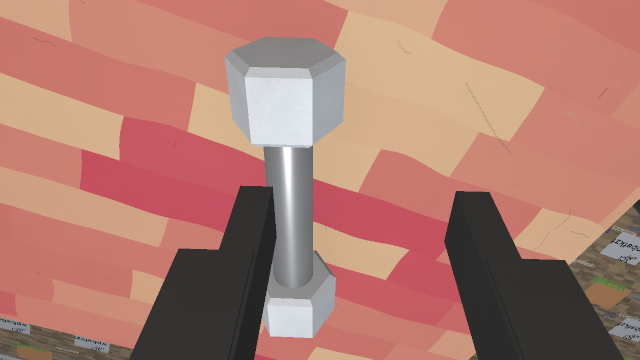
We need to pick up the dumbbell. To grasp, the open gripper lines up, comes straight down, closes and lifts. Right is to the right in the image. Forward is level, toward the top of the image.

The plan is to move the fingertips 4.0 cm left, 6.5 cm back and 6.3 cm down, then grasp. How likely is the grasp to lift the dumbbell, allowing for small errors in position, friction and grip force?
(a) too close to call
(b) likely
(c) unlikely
a

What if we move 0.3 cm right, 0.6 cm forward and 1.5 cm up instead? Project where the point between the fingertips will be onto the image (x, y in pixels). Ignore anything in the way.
(372, 229)

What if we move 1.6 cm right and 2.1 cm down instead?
(399, 180)

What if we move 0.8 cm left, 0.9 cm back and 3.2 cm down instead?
(340, 182)

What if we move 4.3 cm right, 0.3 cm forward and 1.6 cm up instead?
(500, 242)
